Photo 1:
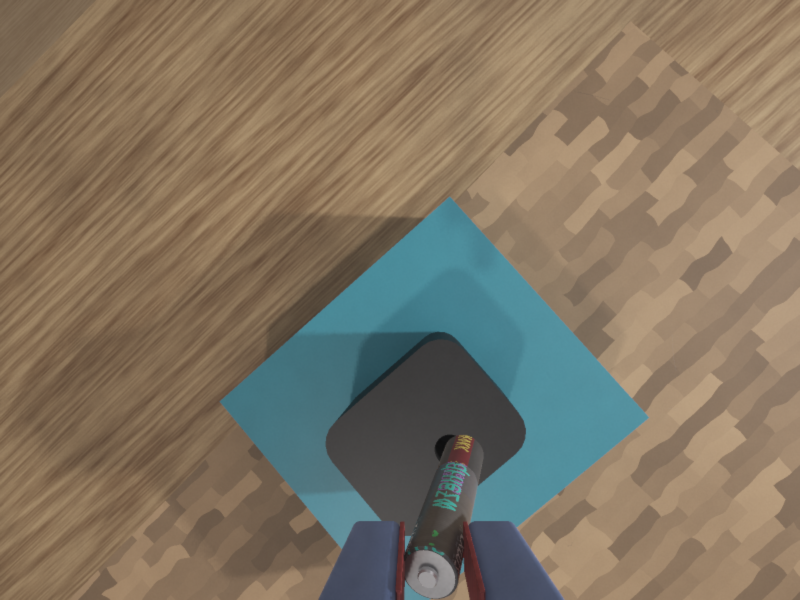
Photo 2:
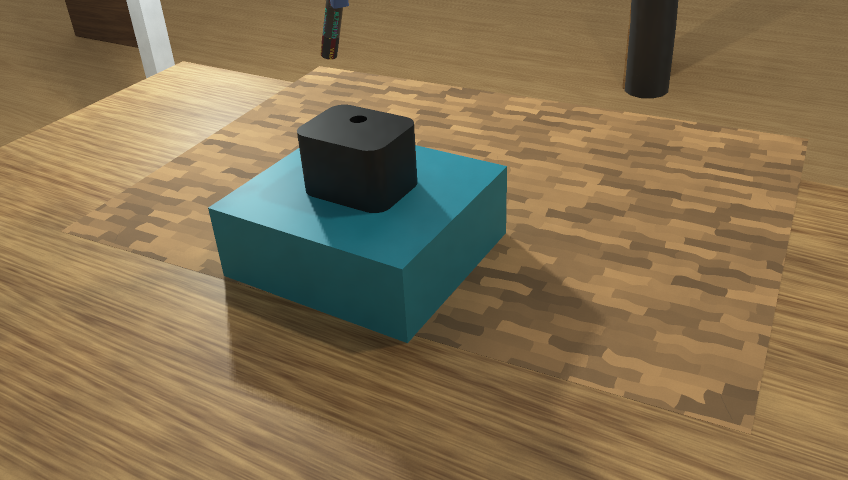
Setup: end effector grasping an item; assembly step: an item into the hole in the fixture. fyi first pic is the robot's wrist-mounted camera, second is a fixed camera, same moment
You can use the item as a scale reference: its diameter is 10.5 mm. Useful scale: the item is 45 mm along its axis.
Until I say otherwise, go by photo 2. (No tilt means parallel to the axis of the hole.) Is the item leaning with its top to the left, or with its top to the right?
Top to the right
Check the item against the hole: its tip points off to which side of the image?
Left
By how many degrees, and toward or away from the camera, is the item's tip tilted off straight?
10 degrees, away from the camera.
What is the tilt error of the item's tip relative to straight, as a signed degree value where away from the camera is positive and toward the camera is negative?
+10°
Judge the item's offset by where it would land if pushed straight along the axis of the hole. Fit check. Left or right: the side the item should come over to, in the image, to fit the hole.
Right
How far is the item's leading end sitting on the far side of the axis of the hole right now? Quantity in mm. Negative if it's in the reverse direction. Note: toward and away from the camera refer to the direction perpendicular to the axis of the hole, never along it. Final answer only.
-0.4
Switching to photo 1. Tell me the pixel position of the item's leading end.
x=464, y=452
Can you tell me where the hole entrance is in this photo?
x=450, y=450
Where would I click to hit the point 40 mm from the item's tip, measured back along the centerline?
x=433, y=558
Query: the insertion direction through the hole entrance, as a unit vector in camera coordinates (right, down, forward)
[0.08, 0.01, 1.00]
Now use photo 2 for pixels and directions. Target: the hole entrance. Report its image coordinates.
x=358, y=119
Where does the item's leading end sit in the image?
x=328, y=55
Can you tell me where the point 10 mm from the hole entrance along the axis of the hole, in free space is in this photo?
x=356, y=105
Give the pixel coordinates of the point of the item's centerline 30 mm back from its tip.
x=333, y=11
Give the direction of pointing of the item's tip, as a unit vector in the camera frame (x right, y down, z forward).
[-0.18, 0.73, 0.66]
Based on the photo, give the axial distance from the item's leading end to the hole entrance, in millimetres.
44.7 mm
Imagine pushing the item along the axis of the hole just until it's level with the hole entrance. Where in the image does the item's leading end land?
x=336, y=121
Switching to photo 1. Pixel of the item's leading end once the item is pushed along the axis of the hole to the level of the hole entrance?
x=456, y=411
